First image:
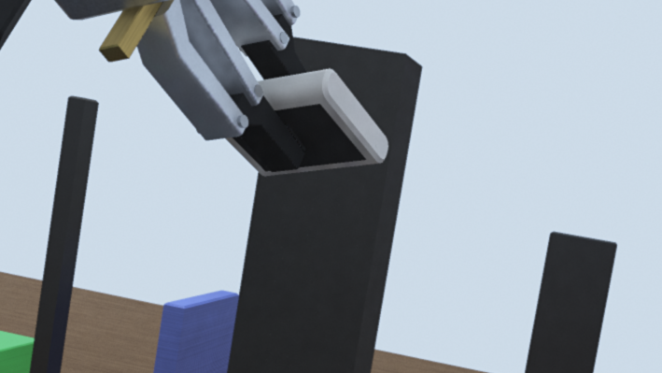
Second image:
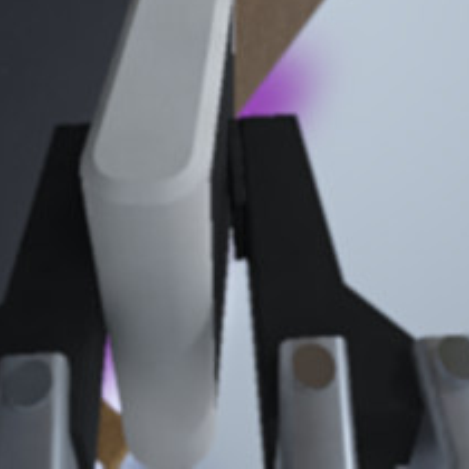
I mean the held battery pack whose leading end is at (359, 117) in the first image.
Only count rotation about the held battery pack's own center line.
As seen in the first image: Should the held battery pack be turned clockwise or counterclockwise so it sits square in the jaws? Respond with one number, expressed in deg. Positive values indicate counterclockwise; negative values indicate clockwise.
-8

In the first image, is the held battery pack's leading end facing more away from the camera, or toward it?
toward

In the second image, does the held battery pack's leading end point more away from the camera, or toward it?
away
